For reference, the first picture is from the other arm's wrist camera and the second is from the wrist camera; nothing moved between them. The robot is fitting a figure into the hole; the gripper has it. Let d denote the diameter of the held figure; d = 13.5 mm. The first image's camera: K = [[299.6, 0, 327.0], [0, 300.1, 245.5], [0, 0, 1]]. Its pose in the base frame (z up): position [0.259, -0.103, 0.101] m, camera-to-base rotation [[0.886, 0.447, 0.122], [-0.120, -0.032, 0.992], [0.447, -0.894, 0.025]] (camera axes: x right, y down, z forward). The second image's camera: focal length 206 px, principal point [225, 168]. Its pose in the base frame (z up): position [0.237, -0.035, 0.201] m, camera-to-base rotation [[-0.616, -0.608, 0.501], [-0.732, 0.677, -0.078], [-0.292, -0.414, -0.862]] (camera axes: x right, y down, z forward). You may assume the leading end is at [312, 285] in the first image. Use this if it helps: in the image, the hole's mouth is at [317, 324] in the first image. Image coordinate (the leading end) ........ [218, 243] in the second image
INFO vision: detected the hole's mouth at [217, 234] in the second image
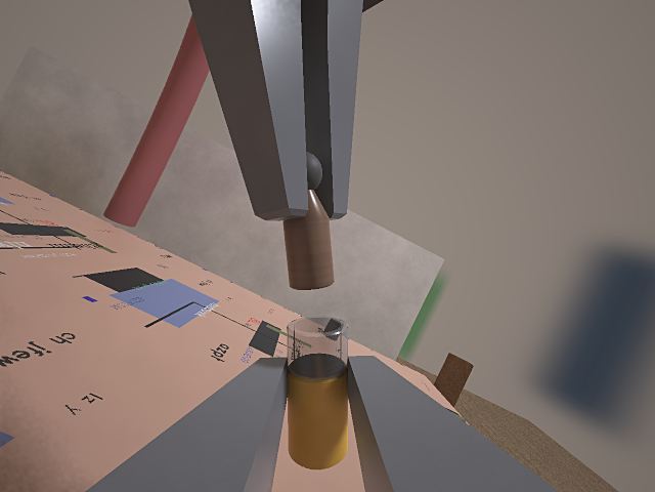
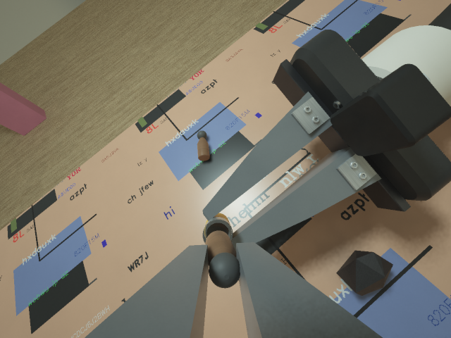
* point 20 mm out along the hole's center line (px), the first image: [317, 257]
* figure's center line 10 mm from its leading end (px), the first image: [309, 251]
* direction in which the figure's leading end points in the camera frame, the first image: [0.09, 0.99, 0.08]
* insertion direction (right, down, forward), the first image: [0.00, 1.00, 0.06]
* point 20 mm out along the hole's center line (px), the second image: [218, 243]
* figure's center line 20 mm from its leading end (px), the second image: [221, 256]
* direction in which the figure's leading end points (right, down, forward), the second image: [-0.11, 0.05, 0.99]
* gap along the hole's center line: 11.7 mm
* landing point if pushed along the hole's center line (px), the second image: [218, 238]
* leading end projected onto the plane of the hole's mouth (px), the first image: [312, 323]
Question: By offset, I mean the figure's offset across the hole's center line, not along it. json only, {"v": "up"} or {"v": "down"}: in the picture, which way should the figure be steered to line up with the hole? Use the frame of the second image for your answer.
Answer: {"v": "up"}
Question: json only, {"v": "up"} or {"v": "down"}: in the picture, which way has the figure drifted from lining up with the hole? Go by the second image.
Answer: {"v": "down"}
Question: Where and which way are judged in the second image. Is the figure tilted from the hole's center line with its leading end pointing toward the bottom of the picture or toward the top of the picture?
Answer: up
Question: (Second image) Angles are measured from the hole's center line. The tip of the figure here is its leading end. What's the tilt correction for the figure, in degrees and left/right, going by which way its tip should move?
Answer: 4.1° right
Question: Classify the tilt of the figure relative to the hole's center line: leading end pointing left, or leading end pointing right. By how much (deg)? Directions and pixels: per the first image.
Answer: 5.0° right
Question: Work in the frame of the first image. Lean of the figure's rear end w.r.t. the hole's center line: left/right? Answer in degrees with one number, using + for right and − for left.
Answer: -5.0
